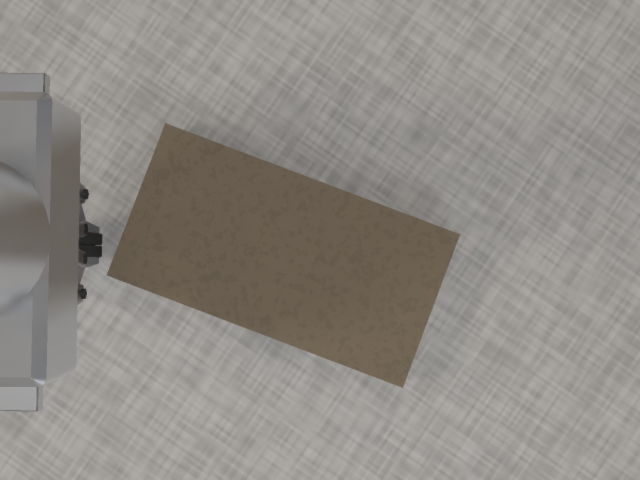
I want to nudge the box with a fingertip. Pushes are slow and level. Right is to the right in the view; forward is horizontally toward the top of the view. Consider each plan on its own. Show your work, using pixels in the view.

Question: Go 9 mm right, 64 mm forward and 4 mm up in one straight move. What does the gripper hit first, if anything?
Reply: Path of the gripper's tip: (77, 245) to (94, 108)
Height above the table: 10 mm to 14 mm
Nothing is in the way.
Answer: Nothing

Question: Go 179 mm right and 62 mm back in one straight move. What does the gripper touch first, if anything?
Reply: Path of the gripper's tip: (77, 245) to (458, 376)
Height above the table: 10 mm to 10 mm
After 6 mm, a finger hits the box at (108, 273).
Answer: The box

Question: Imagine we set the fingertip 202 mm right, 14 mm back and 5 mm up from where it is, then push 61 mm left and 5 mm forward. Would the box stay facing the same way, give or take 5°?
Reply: Center of mass: (284, 255)
Path: (509, 274) to (378, 263)
The line of the push goes through the center of mass.
That leaves almost no lever to turn it.
Answer: Yes

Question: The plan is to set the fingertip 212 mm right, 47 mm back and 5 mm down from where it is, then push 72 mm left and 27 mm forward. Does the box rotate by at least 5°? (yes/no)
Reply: Center of mass: (284, 255)
Path: (525, 345) to (374, 288)
The line of the push goes through the center of mass.
That leaves almost no lever to turn it.
Answer: no

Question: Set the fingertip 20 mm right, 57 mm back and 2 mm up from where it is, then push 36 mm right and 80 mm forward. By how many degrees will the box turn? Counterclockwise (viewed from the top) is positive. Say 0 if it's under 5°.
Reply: Center of mass: (284, 255)
Path: (118, 367) to (196, 197)
Looking along the push, its line passes 49 mm left of the center of mass.
Pushing on the left turns it clockwise.
Answer: -35

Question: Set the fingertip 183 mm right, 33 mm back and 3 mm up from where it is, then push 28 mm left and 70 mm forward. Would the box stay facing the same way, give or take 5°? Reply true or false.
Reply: Center of mass: (284, 255)
Path: (467, 315) to (408, 164)
Looking along the push, its line passes 70 mm right of the center of mass.
Pushing on the right turns it counterclockwise.
Answer: false
